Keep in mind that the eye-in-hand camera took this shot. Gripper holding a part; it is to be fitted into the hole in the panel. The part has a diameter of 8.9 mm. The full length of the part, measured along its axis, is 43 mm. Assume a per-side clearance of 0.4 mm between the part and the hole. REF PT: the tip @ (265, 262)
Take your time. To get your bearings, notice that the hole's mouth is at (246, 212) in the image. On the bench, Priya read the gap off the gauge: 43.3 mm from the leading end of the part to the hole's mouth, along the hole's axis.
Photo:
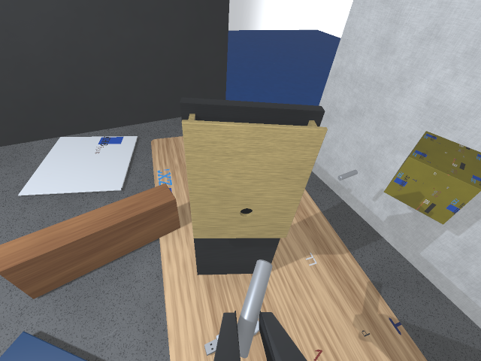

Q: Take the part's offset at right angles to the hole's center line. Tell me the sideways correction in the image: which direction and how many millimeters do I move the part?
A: Left, 8 mm
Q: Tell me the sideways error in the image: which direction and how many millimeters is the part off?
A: Right, 8 mm
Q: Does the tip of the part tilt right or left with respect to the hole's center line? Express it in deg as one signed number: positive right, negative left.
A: 24
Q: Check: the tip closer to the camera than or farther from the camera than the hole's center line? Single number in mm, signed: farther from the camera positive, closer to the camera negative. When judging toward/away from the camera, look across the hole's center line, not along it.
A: -10
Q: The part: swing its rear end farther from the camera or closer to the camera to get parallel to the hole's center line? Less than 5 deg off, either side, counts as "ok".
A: Closer
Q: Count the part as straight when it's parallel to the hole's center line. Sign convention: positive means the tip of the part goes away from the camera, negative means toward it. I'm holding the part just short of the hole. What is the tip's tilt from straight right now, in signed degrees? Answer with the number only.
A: -12
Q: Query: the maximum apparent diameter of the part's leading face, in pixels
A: 14 px
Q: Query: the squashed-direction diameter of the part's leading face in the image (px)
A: 3 px
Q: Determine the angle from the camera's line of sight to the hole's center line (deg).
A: 52 deg
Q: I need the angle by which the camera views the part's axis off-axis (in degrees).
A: 76 deg
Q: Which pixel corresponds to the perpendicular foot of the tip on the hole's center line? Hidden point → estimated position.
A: (251, 272)
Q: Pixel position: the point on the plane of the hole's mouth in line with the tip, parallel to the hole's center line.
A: (257, 202)
